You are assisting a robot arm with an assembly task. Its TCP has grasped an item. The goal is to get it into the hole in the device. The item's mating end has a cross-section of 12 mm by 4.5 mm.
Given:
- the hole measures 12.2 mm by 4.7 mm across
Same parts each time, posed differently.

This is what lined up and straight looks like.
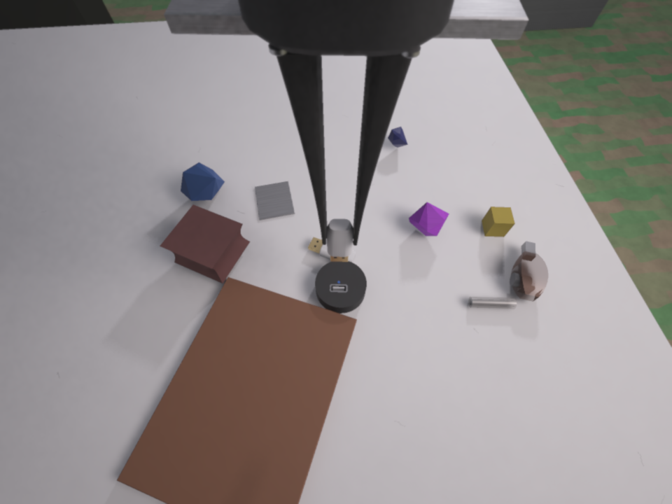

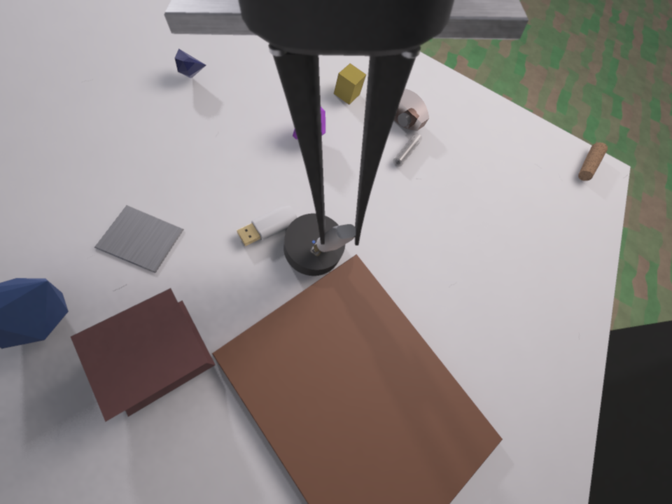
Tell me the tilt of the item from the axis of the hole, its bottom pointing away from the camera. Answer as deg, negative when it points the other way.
4
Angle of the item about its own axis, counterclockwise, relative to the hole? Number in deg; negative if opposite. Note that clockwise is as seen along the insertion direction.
-37

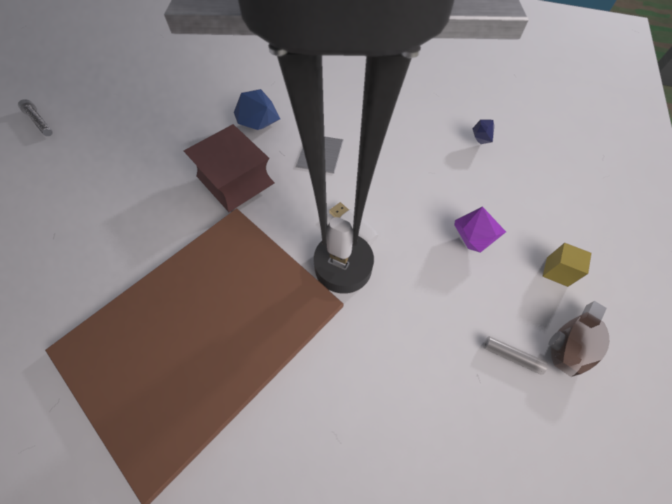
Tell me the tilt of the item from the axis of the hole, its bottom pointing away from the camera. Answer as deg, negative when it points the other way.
0
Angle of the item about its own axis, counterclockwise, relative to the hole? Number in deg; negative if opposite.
0

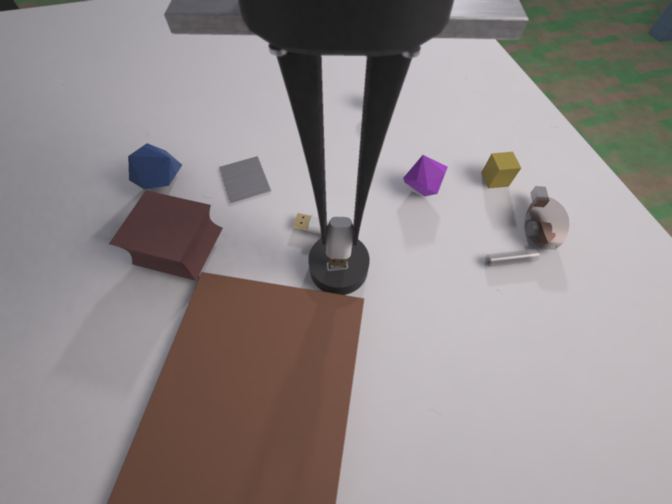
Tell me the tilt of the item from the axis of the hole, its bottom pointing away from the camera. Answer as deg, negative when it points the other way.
-8
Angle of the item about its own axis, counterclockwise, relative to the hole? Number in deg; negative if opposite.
-9
